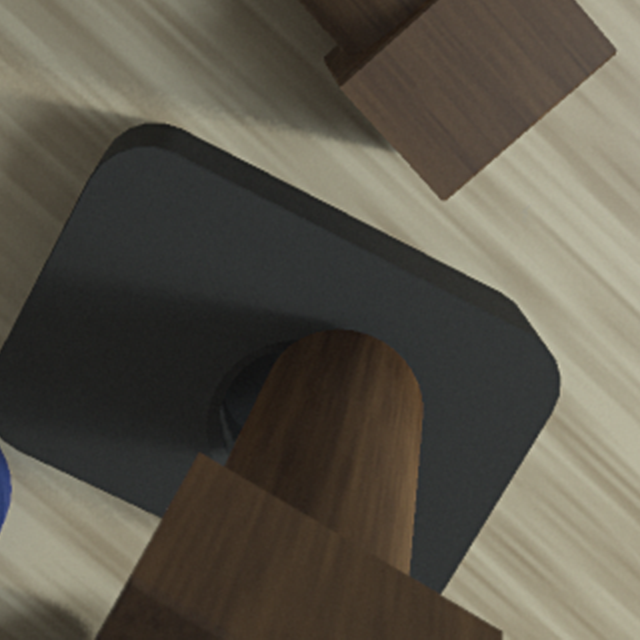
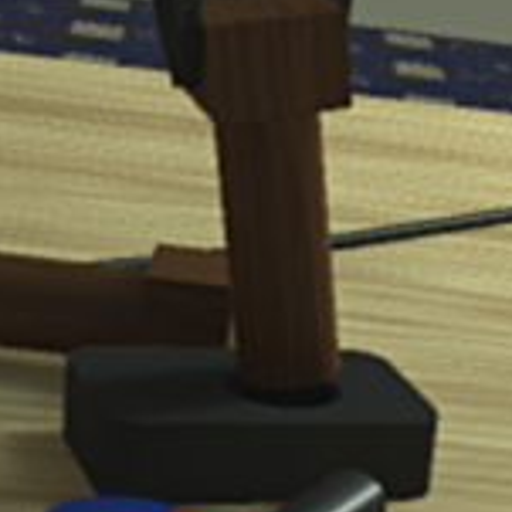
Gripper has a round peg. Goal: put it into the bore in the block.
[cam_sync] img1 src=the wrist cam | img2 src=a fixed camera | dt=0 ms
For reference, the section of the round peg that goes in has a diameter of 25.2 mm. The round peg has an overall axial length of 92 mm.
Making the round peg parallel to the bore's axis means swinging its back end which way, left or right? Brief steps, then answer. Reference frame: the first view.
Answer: Tip at [342, 406]
50 mm back along its center line: [296, 570]
If it were straight, that would be at [380, 594]
The difference has a component of 78.9 px left
At about 8.83 px/mm, that's 78.9 / 8.83 = 8.9 mm
Its back end leans asin(8.9 / 50) = 10° that way, so its tip points right
Answer: right

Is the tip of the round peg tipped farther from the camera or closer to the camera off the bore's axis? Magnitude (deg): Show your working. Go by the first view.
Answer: Tip at [342, 406]
50 mm back along its center line: [296, 570]
If it were straight, that would be at [380, 594]
The difference has a component of 31.0 px closer to the camera
At about 8.0 px/mm, that's 31.0 / 8.0 = 3.9 mm
Its back end leans asin(3.9 / 50) = 4° that way, so its tip points farther from the camera
Answer: 4° farther

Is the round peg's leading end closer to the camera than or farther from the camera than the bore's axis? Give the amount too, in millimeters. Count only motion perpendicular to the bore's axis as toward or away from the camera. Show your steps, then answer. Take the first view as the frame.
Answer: The first view: tip at [342, 406], bore at [298, 426]
The second view: tip at [289, 368], bore at [281, 387]
Let g be the gap along the axis, d the offset away from the first view's camera, and s the offset to the right in the first view
s ≈ 7.4 mm
In the first view it looks -2.3 mm out along the axis: 0.43 g + 0.9 d - 0.04 s = -2.3
In the second view it looks 5.0 mm out along the axis: 0.95 g - 0.19 d + 0.26 s = 5.0
Solving: g = 2.5 mm, d = -3.4 mm
Answer: 3.4 mm closer

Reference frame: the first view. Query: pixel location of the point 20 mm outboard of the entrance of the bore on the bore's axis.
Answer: [305, 488]

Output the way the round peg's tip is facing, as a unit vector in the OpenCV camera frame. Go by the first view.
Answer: [0.17, -0.14, 0.98]

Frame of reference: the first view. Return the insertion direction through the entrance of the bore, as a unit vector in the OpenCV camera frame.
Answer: [-0.02, -0.19, 0.98]

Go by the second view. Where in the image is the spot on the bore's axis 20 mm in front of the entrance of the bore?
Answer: [289, 309]

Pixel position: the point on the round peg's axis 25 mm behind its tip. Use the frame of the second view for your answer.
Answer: [280, 273]

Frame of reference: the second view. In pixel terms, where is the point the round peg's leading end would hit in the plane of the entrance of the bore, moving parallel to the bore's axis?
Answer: [288, 378]

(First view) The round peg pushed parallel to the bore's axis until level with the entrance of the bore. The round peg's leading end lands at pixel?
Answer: [341, 399]

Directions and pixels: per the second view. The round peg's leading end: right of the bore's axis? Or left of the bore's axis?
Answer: right

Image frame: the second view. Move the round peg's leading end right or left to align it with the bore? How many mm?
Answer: 1.4 mm left
